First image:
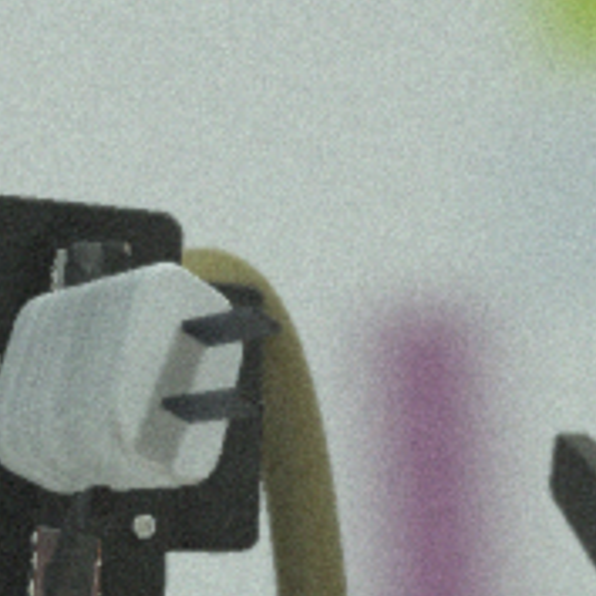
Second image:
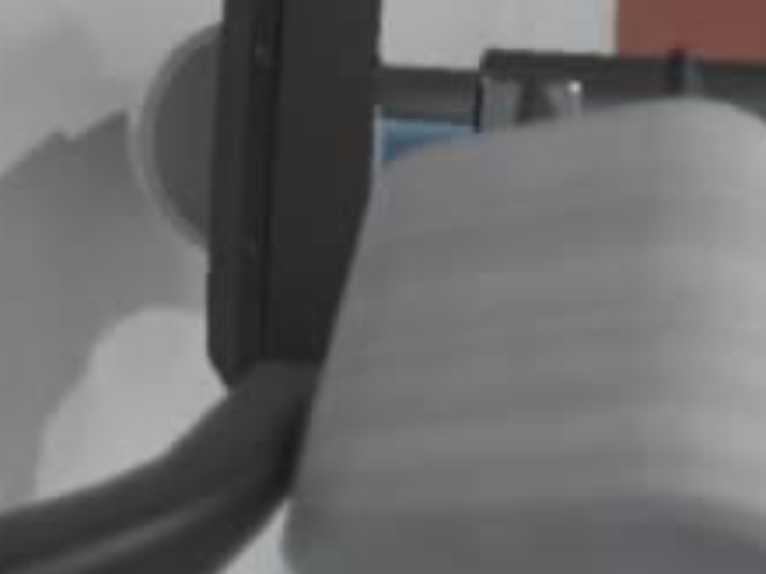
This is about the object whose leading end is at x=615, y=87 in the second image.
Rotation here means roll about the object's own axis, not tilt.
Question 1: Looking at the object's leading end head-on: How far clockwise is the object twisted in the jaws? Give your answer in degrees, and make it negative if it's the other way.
14

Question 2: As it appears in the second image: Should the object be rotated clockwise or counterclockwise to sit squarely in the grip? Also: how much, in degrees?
clockwise, 14°
